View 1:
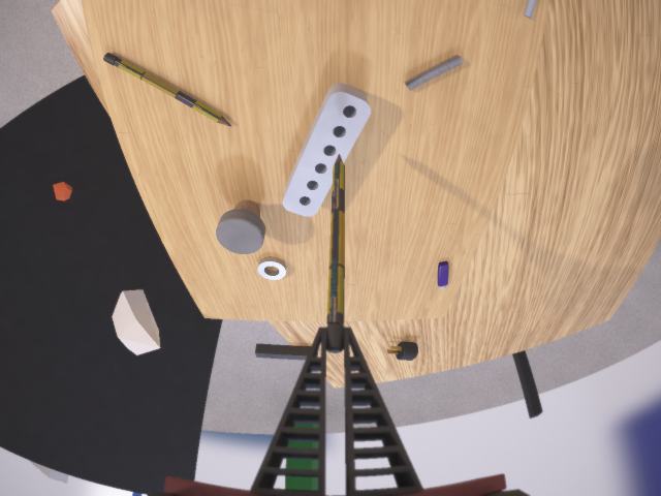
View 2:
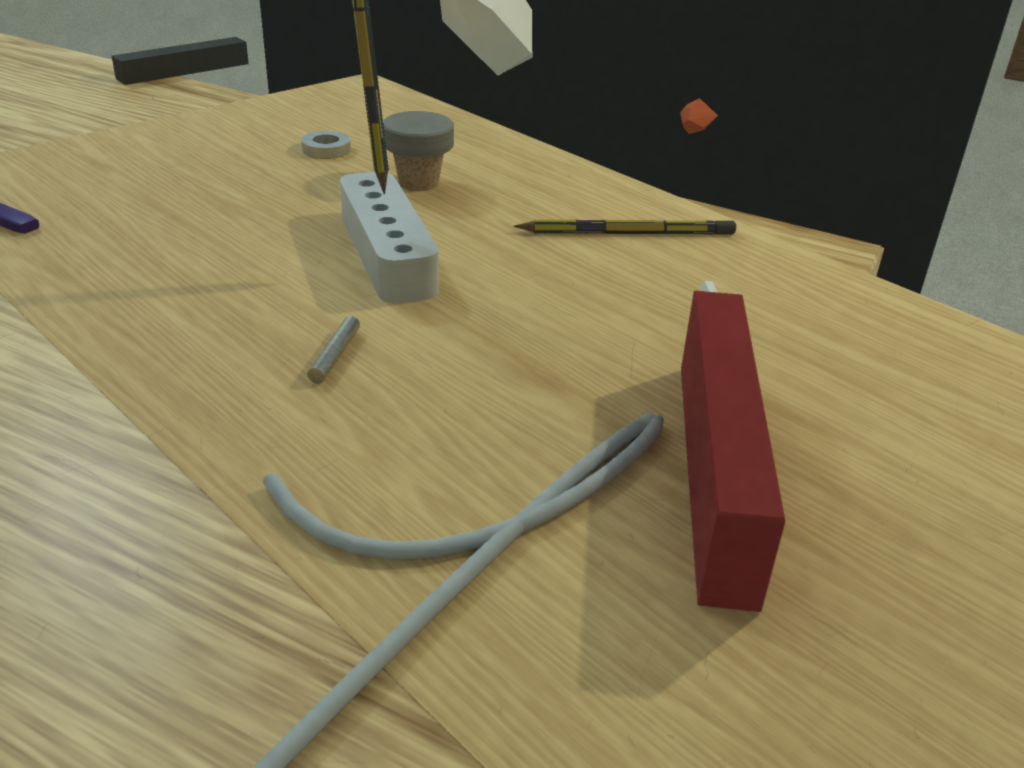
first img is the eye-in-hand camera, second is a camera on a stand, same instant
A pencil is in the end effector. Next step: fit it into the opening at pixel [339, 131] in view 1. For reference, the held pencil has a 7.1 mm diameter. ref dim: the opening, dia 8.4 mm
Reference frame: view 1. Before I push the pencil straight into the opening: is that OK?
No. Swing the pencil's tail end 2.5° to the right and 11.0° toward the viewer, pivoting on its leading end. Move the pencil 1 mm to the right and 8 mm toward the viewer. Then push it straight in.
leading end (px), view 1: (339, 154)
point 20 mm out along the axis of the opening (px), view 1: (340, 145)
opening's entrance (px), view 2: (395, 234)
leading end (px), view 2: (384, 194)
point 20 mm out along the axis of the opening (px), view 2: (393, 193)
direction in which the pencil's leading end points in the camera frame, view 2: [0.07, 0.91, 0.42]
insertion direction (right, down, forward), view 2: [-0.04, 0.83, 0.56]
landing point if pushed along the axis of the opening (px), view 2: (385, 228)
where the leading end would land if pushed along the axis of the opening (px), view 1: (338, 142)
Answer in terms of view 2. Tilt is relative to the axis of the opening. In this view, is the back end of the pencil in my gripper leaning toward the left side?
Yes
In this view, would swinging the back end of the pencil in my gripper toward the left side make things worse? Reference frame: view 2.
Yes
